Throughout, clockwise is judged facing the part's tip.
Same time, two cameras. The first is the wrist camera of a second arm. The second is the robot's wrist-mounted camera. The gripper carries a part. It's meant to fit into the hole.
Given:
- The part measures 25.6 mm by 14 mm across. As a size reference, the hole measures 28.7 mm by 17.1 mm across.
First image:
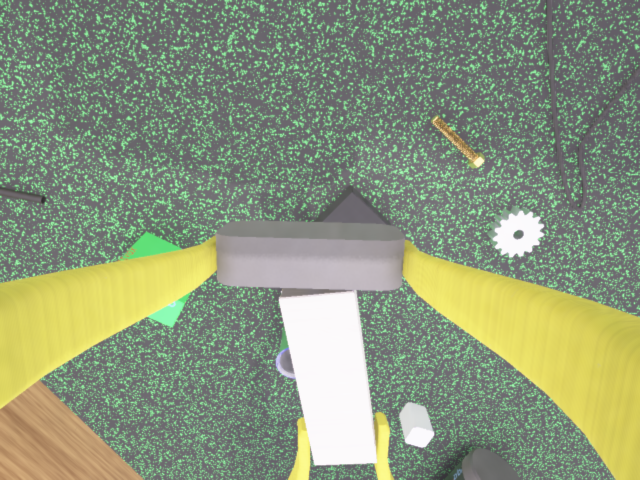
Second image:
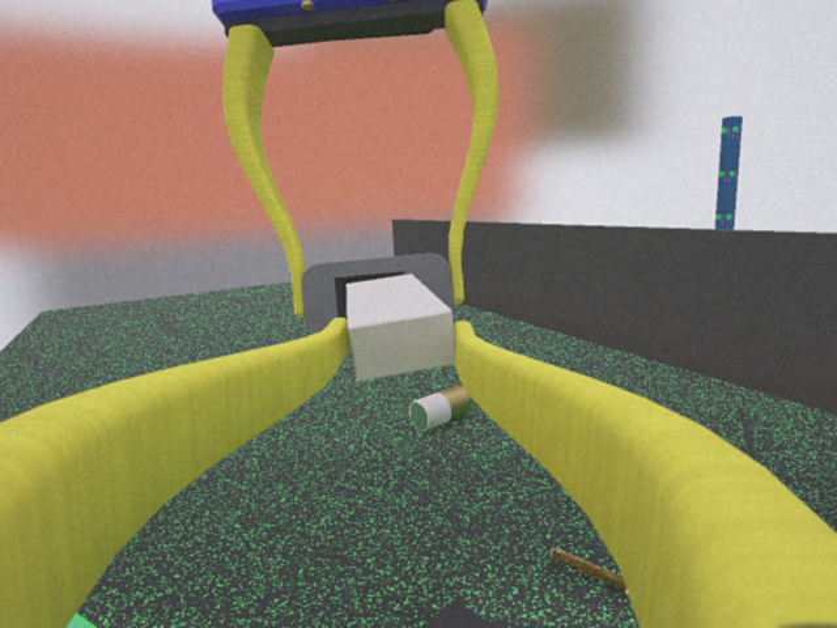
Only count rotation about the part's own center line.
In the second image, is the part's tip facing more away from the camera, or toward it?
away

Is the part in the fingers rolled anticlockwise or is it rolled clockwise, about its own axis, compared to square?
clockwise

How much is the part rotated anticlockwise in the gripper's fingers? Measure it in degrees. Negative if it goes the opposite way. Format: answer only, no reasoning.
-9
